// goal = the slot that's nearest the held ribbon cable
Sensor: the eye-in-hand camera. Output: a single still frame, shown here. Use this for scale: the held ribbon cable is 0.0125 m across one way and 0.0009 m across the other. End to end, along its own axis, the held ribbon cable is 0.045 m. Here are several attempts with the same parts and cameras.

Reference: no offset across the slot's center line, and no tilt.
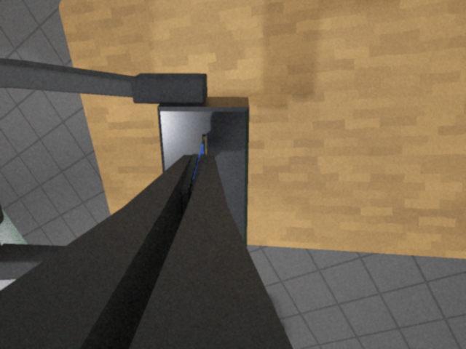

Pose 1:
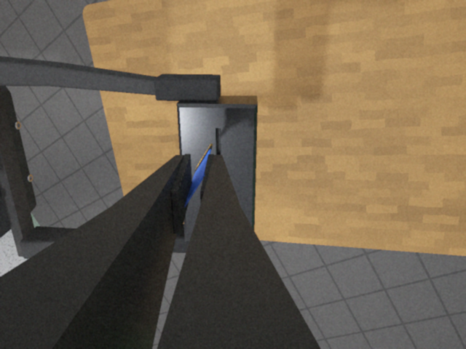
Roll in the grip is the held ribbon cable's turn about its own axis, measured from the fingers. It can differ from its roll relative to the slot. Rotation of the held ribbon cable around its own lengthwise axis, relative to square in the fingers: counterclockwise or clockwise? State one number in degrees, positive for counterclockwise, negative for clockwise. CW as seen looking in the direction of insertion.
-32

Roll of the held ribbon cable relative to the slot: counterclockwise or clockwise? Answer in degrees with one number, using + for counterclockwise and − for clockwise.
-32

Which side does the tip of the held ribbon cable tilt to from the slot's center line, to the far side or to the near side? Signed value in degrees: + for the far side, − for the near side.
6
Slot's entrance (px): (218, 142)
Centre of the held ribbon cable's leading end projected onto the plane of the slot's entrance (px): (209, 140)
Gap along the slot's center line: 22 mm

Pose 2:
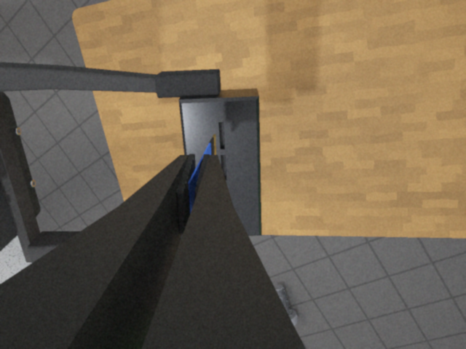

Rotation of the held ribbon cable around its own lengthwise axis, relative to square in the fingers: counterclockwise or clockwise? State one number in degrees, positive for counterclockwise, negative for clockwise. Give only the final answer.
0

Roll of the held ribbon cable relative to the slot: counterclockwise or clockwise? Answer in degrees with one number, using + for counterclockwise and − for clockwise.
-3

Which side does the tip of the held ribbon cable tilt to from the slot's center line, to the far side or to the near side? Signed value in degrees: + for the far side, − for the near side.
-4
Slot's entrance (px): (221, 136)
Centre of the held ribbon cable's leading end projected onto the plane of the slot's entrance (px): (217, 132)
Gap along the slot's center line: 24 mm

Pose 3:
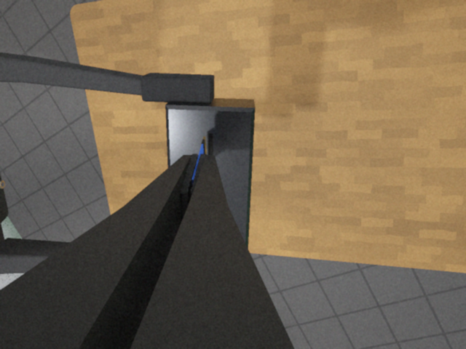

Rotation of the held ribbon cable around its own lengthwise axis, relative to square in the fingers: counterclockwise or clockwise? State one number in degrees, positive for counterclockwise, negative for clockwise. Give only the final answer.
1

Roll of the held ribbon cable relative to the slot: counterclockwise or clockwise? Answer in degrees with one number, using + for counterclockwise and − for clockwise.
3

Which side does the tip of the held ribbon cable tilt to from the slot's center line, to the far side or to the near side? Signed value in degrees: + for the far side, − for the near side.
-2
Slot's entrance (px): (210, 148)
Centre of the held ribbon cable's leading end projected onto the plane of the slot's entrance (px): (206, 147)
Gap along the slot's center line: 4 mm

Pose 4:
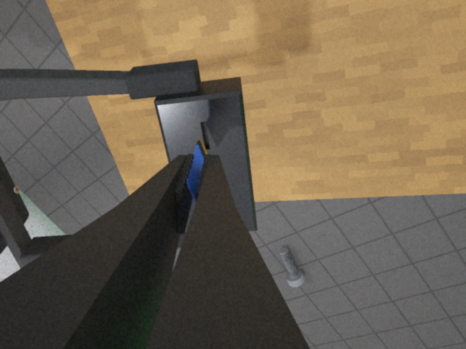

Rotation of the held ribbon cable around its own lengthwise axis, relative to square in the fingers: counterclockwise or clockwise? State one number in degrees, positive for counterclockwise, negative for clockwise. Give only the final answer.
19

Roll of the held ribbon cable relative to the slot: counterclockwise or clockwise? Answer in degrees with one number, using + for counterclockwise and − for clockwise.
12

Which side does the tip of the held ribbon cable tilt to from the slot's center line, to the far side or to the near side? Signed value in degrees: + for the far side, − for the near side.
7
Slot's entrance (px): (205, 136)
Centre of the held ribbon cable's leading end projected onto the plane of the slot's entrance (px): (206, 140)
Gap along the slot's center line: 10 mm
